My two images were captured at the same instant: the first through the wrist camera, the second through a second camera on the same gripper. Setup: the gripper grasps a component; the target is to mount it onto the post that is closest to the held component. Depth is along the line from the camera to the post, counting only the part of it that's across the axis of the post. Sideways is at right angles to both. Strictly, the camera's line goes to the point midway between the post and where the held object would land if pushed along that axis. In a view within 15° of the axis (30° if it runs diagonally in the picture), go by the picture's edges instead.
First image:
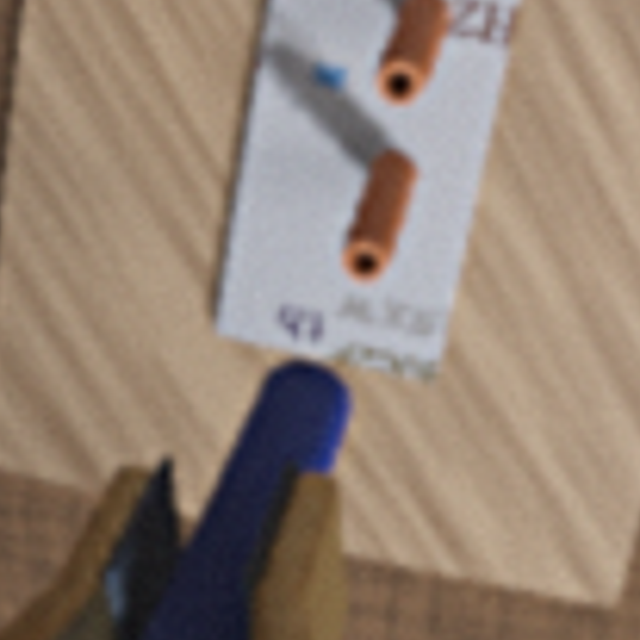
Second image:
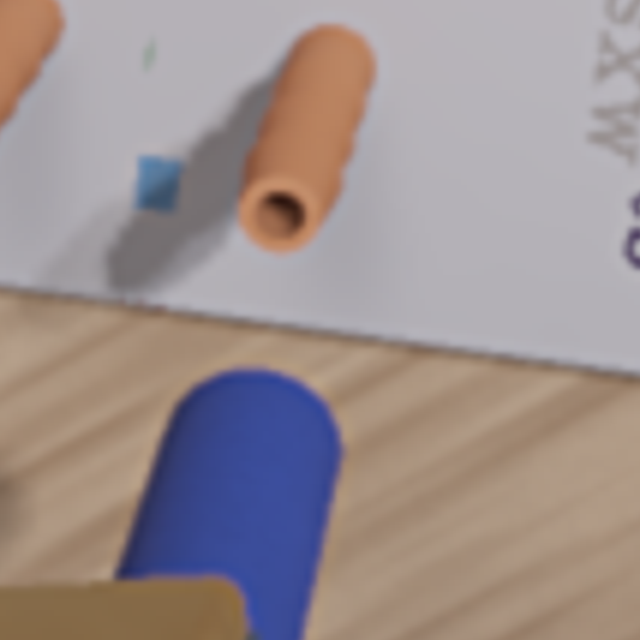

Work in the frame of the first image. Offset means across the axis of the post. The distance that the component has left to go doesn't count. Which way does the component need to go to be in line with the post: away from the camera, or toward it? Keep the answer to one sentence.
It needs to go toward the camera.
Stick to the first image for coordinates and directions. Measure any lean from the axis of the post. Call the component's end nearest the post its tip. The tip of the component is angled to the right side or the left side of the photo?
It is angled to the right side.
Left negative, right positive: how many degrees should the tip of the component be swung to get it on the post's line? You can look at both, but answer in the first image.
-2°
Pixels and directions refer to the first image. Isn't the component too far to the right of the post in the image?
No
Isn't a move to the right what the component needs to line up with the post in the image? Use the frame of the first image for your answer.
Yes
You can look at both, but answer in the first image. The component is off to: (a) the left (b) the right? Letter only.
a
